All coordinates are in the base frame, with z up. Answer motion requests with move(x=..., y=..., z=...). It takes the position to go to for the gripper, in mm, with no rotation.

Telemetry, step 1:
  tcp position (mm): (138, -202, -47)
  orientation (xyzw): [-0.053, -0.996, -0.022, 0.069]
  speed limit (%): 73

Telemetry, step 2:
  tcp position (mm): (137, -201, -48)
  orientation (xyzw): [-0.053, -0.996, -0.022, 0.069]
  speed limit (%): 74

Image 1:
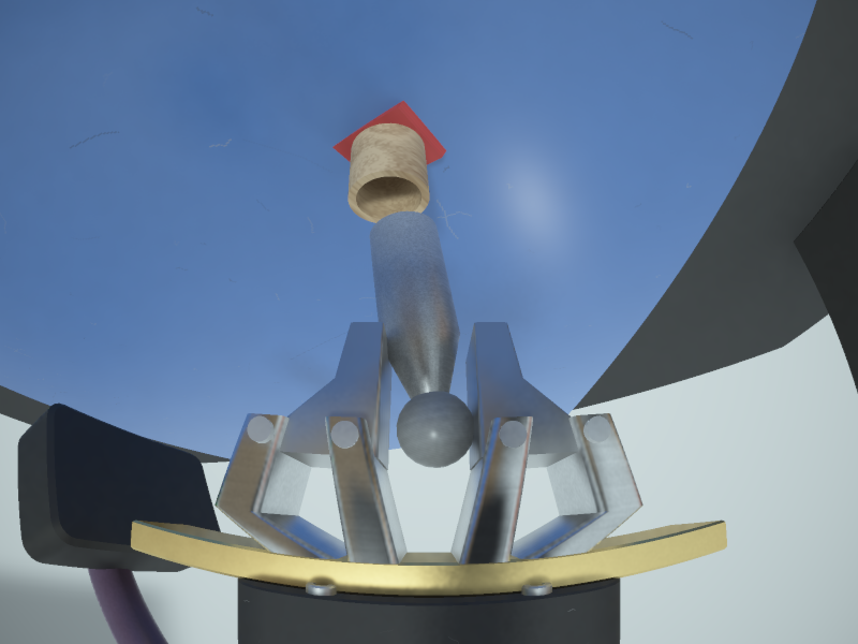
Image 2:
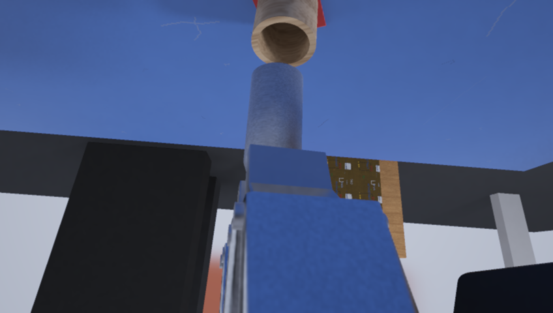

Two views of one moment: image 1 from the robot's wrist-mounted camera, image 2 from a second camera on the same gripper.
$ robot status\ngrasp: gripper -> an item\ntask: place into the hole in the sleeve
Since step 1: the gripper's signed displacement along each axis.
(-1, 1, -1)
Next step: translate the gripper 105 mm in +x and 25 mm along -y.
move(x=242, y=-226, z=-48)
